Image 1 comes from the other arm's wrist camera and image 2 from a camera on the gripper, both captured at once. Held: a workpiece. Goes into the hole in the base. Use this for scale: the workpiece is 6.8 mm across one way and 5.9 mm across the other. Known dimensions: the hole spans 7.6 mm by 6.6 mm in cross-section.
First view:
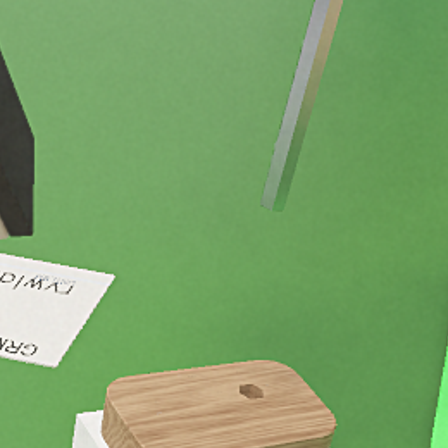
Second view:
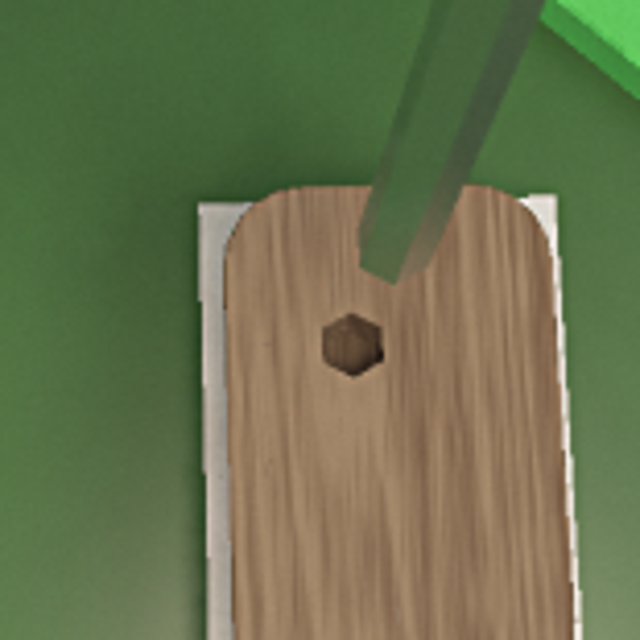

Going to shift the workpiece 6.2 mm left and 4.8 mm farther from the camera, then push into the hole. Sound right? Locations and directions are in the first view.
Not yet. That move goes the wrong way. Swing the workpiece's back end 2 degrees left and 3 degrees farther from the camera, pivoting on its leading end. Move the workpiece 6.2 mm right and 4.8 mm farther from the camera. Then push it straight in.
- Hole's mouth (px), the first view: (251, 391)
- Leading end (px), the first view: (271, 205)
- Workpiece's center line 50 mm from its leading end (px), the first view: (327, 4)
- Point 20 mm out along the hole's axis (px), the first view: (266, 330)
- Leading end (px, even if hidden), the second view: (392, 249)
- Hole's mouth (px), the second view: (352, 344)
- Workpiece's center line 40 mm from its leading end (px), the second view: (464, 61)
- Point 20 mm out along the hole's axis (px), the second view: (362, 291)
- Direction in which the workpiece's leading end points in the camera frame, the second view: [-0.09, 0.23, 0.97]
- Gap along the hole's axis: 57.2 mm
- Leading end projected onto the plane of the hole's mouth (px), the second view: (358, 414)
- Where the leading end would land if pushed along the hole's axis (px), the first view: (226, 395)

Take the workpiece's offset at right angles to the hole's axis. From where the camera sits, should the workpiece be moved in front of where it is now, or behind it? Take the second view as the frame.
behind

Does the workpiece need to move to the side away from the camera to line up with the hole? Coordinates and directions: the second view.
Yes
